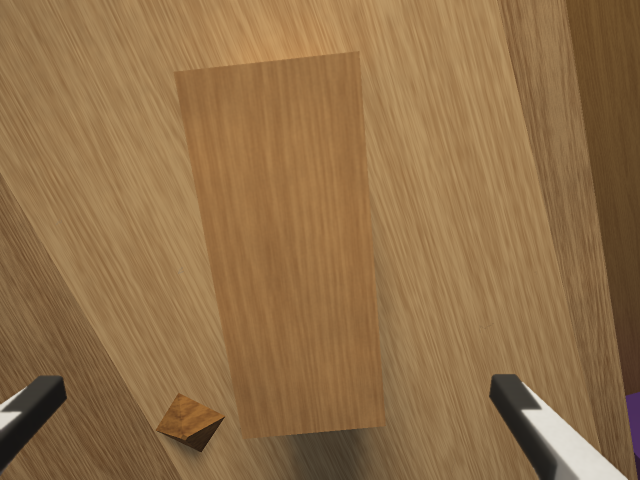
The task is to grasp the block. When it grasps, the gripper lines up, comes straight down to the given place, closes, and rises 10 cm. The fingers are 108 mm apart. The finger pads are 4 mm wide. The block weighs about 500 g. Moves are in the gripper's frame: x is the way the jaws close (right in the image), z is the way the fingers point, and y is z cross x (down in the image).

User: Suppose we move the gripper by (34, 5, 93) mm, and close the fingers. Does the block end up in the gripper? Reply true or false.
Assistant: false

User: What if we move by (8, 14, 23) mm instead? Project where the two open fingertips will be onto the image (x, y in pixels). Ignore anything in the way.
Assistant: (140, 379) and (480, 378)

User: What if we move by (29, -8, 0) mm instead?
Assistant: (179, 358) and (610, 357)
